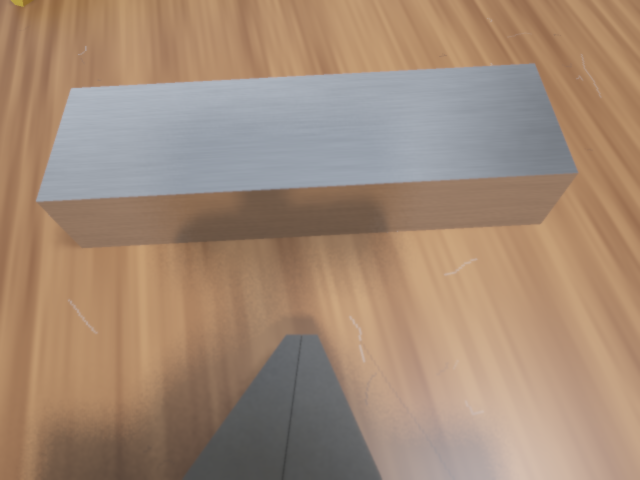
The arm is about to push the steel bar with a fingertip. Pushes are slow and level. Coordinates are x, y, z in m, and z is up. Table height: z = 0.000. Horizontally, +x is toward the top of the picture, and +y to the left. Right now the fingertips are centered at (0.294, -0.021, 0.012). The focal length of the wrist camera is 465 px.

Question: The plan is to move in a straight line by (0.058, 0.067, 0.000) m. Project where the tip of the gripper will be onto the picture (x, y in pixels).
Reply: (96, 175)

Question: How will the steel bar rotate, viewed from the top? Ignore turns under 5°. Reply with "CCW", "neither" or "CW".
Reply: CW
